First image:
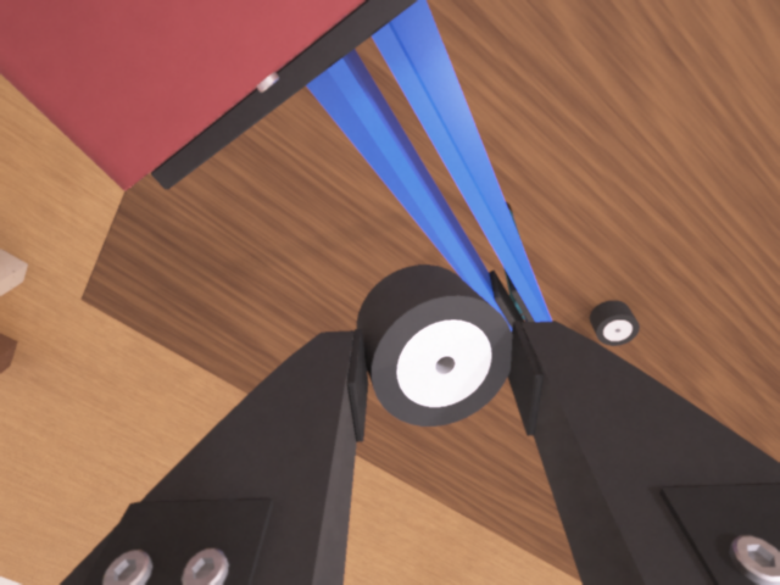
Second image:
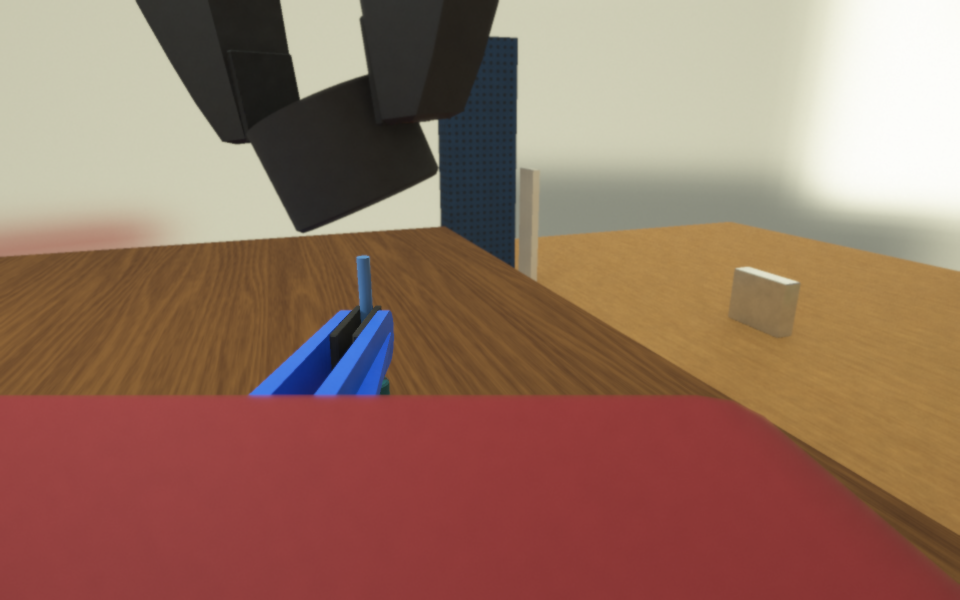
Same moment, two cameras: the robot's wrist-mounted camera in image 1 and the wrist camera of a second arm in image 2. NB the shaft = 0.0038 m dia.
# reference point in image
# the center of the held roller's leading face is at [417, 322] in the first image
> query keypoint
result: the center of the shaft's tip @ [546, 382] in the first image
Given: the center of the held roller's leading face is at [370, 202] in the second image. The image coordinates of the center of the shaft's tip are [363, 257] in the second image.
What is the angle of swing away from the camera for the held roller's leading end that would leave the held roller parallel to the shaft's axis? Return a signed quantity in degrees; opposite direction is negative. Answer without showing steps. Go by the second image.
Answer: +6
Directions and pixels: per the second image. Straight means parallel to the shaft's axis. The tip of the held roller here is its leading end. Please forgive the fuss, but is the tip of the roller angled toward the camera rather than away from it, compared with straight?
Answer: Yes
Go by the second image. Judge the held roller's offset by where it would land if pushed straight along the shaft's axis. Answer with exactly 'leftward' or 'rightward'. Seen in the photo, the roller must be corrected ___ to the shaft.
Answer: leftward
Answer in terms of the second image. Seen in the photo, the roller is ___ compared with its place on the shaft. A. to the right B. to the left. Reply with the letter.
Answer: A
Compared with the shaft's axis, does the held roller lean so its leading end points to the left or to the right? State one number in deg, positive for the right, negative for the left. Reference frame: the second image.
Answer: +22
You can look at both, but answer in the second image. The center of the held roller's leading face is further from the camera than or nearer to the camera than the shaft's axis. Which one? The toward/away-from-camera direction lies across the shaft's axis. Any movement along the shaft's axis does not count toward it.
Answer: nearer
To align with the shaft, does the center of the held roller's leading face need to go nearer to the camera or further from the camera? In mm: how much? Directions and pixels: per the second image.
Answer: further, 56.6 mm
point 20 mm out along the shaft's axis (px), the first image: [560, 435]
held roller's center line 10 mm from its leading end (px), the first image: [430, 343]
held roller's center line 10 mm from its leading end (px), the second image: [346, 151]
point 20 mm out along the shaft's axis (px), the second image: [358, 188]
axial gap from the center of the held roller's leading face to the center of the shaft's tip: 23.5 mm
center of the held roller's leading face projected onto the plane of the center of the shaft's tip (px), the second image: [377, 321]
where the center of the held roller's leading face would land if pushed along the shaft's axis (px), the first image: [422, 270]
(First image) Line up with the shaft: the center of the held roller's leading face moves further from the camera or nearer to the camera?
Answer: further
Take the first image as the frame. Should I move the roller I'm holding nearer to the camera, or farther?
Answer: I should move it farther.
